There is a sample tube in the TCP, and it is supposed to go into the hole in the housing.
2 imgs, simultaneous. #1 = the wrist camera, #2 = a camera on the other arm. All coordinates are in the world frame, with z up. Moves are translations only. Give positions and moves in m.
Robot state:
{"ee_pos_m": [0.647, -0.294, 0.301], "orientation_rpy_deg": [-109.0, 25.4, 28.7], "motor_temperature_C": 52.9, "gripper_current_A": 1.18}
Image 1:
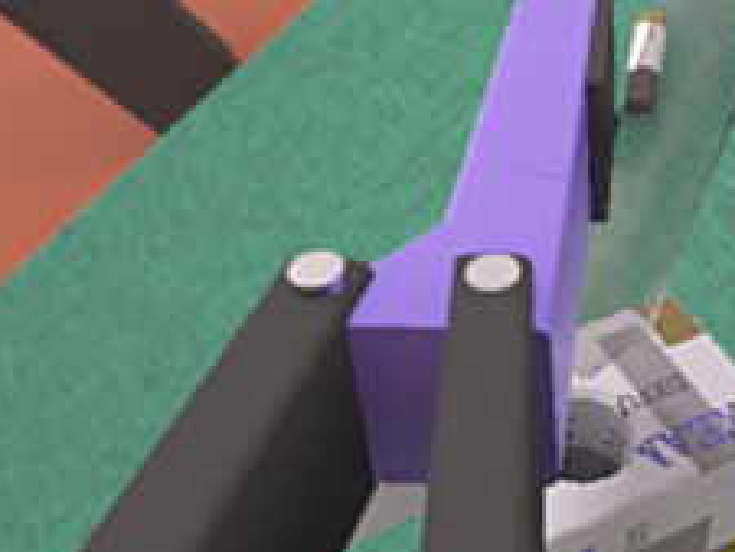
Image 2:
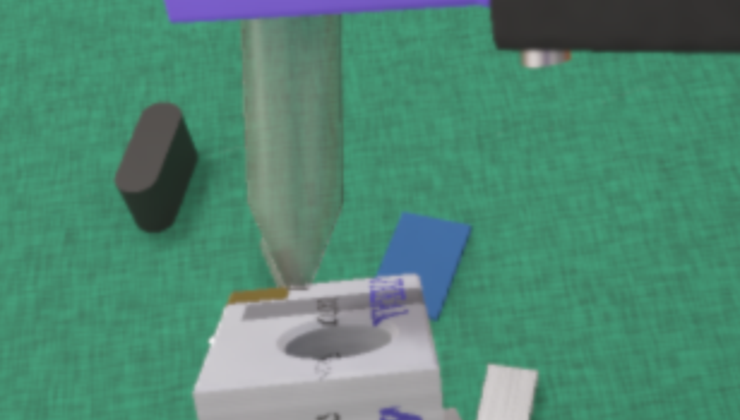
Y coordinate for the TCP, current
-0.294 m
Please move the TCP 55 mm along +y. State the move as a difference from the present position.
[0.000, 0.055, 0.000]
